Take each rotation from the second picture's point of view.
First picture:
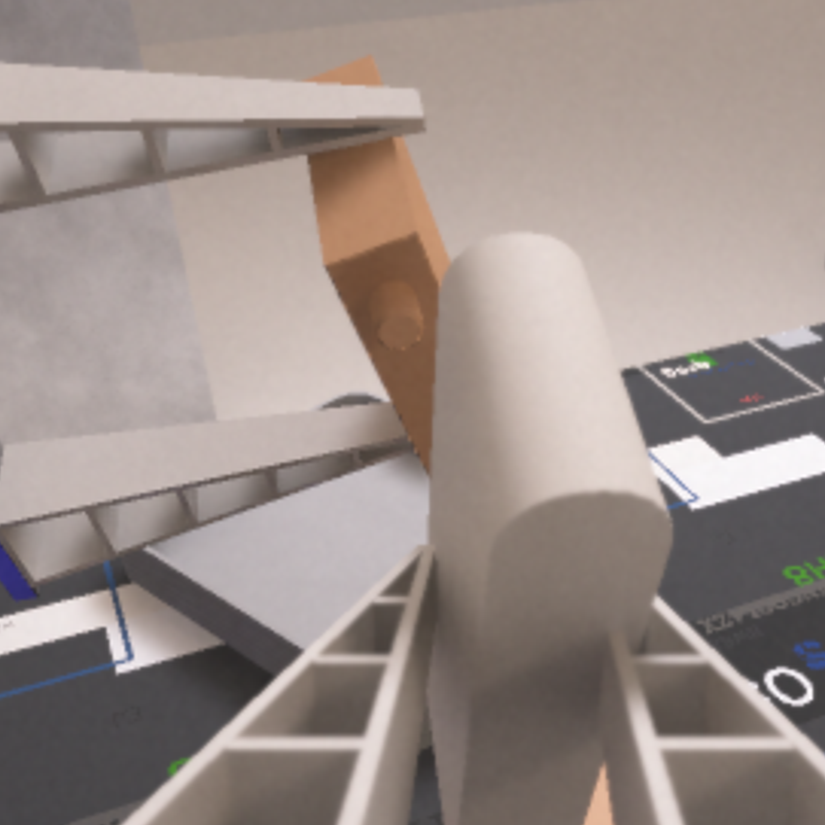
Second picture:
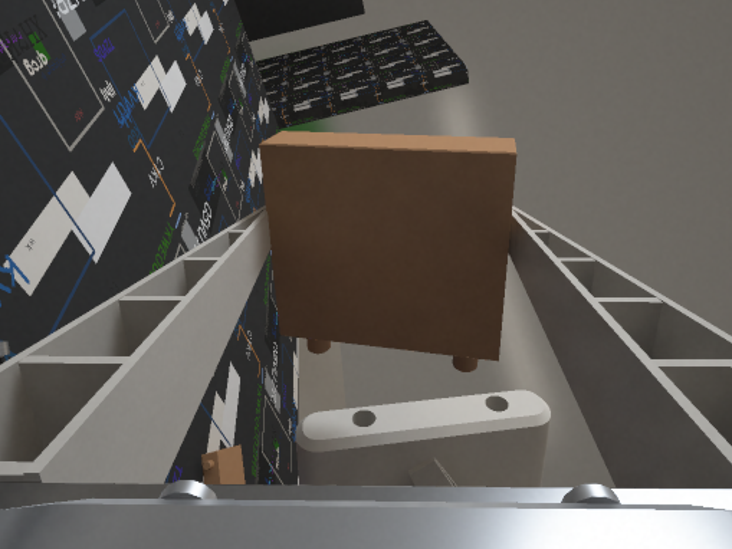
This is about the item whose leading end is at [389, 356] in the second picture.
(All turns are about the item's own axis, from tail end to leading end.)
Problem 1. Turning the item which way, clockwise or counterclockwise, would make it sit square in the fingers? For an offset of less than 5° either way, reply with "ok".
Counterclockwise

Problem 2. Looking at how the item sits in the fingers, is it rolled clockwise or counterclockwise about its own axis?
Clockwise
